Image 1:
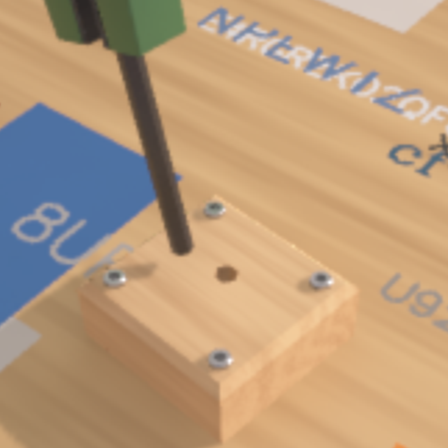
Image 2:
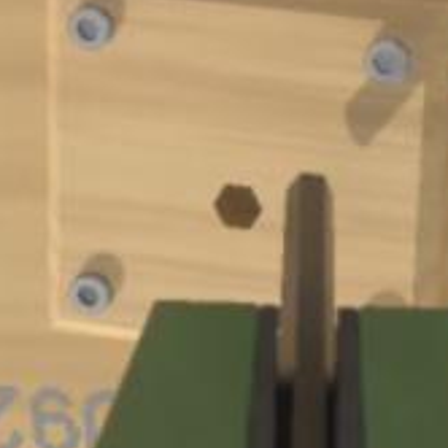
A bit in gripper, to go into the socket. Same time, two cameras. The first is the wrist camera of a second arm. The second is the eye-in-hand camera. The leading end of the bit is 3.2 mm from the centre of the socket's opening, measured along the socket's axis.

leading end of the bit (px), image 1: [183, 250]
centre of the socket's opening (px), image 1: [226, 274]
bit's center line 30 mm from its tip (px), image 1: [143, 103]
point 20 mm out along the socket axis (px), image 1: [223, 193]
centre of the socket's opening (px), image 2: [237, 206]
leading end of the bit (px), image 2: [309, 191]
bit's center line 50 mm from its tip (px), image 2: [305, 425]
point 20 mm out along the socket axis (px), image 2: [166, 275]
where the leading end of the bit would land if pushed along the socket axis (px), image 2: [319, 181]
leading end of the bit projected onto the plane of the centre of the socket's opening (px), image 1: [184, 263]

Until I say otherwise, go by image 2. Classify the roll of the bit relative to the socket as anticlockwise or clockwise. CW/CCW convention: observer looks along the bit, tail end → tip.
clockwise

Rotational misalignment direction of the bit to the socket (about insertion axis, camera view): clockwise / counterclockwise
clockwise

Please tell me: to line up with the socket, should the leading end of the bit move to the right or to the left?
left

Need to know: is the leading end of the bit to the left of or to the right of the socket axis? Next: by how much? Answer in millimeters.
right, 8.3 mm

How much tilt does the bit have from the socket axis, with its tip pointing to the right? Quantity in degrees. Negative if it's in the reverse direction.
-16

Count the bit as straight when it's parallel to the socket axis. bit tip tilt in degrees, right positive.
-16

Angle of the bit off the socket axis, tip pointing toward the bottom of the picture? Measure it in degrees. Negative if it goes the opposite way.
-2

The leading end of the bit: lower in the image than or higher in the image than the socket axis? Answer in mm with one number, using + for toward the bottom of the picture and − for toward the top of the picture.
-3.1

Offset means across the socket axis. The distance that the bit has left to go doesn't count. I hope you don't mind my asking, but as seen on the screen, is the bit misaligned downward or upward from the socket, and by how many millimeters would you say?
Upward, 3.1 mm

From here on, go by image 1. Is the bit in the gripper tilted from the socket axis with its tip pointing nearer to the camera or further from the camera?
nearer

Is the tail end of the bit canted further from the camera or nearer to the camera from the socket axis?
further
